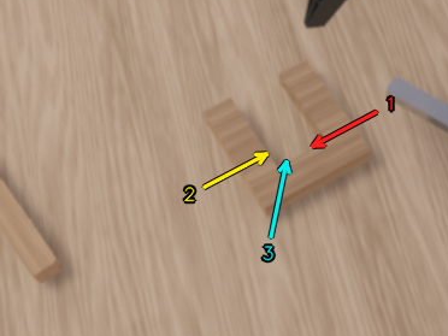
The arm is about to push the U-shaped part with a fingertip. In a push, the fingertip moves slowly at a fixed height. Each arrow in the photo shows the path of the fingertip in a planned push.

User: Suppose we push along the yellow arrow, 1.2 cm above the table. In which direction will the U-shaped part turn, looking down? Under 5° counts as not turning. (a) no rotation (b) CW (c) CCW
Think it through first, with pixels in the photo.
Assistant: The push goes from [204, 186] to [266, 154].
In the photo, it goes mostly right.
The center of mass is at [290, 141].
The push's line passes through the center of mass.
Pushing right, through the center of mass, slides it with almost no turn.
Answer: a
